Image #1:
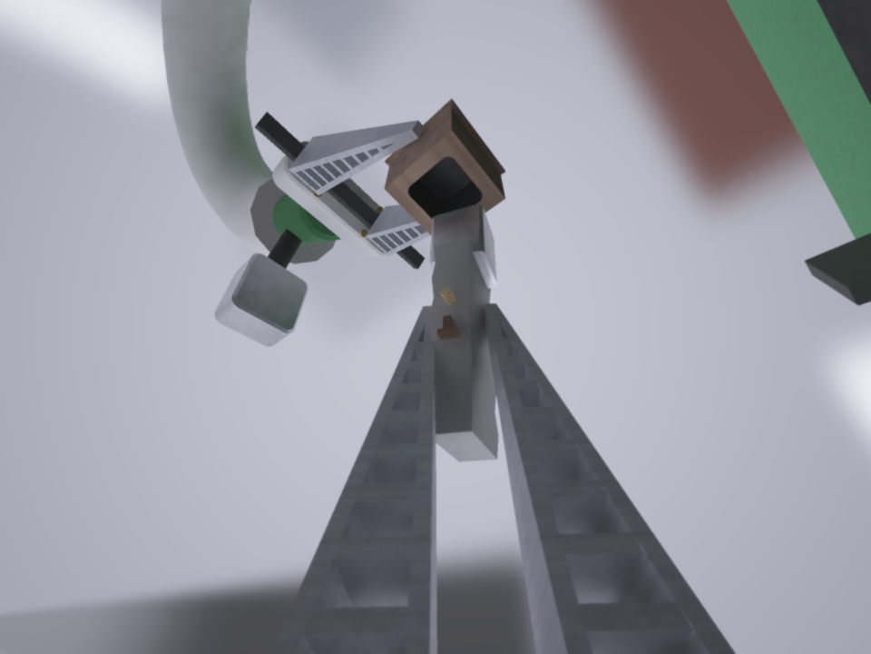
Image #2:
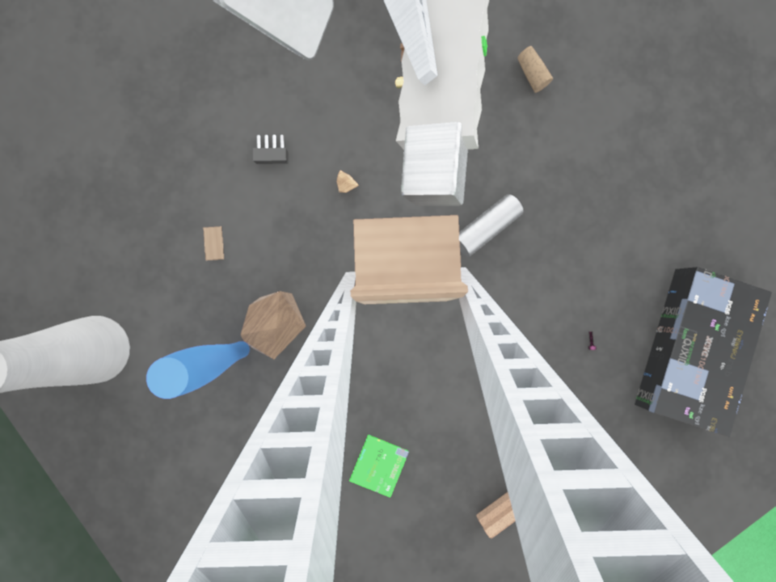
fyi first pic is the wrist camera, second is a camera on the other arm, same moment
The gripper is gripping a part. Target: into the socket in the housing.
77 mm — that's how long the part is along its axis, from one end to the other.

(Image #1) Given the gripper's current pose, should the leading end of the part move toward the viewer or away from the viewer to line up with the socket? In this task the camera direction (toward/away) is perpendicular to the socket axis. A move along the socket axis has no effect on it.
Toward
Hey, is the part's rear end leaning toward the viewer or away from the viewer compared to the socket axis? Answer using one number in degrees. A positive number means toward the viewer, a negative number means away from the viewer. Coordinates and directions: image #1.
-9
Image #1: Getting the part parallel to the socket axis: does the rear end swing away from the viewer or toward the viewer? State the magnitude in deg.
9° toward
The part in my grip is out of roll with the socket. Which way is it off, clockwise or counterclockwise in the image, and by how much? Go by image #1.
Clockwise, by 20°.
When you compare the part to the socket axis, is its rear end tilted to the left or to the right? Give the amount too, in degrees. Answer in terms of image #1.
2° left
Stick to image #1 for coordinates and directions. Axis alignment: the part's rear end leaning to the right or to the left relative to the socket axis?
Left
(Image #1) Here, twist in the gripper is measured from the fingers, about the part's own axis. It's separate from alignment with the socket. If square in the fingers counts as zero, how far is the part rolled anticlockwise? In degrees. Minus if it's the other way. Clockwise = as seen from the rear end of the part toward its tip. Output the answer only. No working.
19
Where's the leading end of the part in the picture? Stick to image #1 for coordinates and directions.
(463, 228)
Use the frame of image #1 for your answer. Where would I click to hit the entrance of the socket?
(445, 194)
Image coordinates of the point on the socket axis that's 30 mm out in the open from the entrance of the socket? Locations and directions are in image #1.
(444, 244)
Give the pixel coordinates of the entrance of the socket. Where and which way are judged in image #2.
(404, 230)
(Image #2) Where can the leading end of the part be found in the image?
(432, 200)
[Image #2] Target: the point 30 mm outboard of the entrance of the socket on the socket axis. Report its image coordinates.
(400, 143)
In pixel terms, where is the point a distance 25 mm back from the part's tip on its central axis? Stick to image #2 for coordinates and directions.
(438, 125)
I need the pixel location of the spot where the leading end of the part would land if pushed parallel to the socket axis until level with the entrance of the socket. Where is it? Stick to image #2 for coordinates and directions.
(434, 228)
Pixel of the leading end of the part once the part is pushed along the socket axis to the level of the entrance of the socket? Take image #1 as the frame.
(463, 213)
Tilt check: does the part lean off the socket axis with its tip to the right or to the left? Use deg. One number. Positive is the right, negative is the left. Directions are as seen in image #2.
-7
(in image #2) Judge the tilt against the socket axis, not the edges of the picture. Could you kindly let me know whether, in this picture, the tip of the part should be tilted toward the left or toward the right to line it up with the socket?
The tip should be tilted toward the right.
